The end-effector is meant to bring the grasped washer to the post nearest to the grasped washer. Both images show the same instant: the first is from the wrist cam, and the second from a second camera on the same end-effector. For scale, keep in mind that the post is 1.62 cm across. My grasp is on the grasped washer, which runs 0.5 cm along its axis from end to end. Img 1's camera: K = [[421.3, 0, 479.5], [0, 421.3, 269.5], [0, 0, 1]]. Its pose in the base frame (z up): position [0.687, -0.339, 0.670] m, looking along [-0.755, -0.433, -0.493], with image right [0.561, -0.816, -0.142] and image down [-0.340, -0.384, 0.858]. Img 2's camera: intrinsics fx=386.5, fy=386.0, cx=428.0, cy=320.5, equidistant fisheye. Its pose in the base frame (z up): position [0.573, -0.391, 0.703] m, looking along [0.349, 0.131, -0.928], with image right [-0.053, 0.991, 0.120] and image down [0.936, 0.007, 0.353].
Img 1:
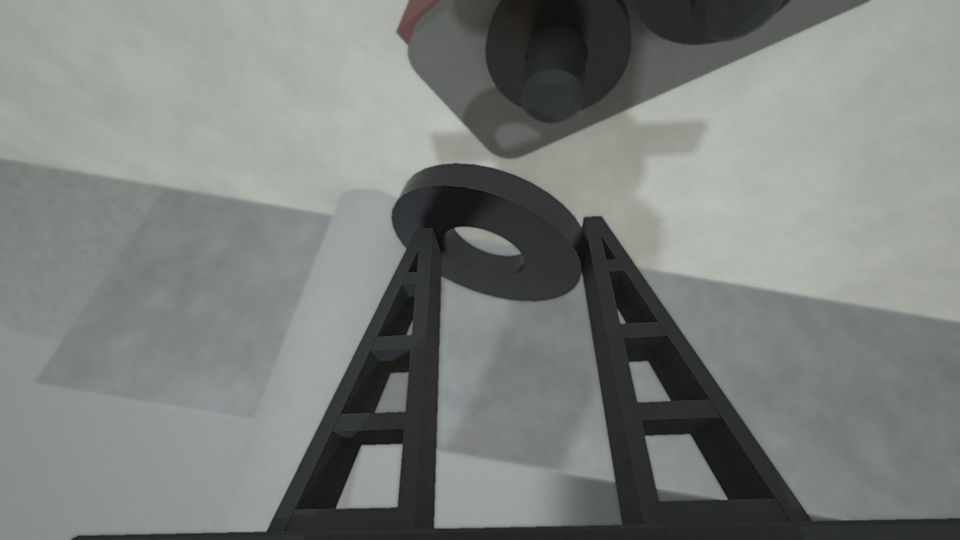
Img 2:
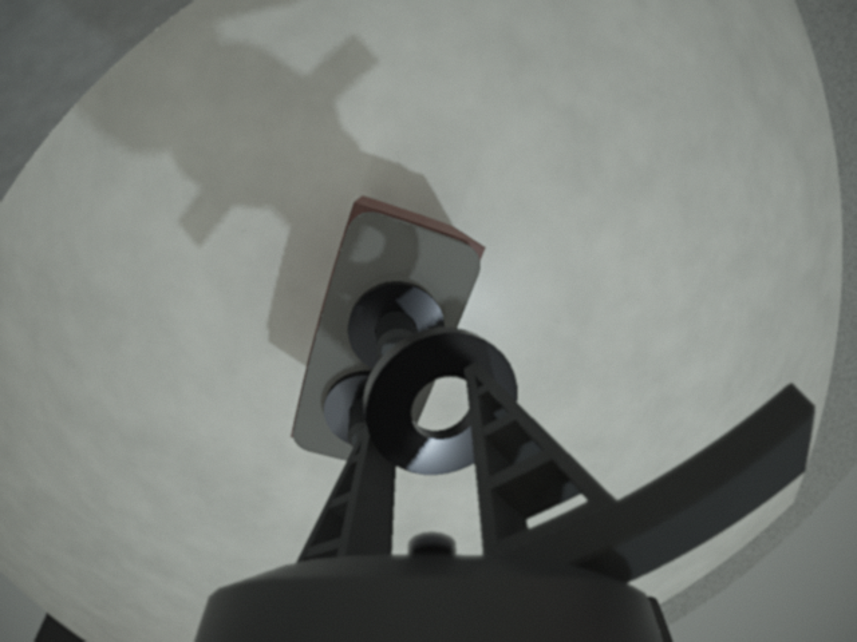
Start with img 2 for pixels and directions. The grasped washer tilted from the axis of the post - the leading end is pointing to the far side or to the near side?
far side

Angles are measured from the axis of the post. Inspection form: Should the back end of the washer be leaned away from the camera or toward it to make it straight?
The back end should be leaned 5.9° away from the camera.

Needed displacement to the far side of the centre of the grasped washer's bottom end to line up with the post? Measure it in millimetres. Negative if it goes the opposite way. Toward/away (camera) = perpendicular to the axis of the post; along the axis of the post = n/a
3.8

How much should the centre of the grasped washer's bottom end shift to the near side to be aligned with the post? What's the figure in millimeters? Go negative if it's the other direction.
-3.8
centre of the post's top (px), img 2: [398, 352]
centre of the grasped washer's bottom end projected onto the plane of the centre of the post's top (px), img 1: [512, 99]
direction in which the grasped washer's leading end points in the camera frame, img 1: [0.32, -0.84, 0.44]
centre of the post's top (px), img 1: [551, 103]
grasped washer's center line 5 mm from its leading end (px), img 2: [445, 409]
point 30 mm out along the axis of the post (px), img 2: [404, 396]
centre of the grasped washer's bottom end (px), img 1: [491, 231]
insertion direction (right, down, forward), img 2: [-0.12, -0.35, 0.93]
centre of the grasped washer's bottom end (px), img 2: [439, 400]
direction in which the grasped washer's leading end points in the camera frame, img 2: [-0.25, -0.23, 0.94]
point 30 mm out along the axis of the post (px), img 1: [543, 194]
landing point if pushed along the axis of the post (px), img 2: [422, 337]
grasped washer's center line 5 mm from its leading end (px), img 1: [483, 251]

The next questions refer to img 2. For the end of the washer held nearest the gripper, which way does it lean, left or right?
right

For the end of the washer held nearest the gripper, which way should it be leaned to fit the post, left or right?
left
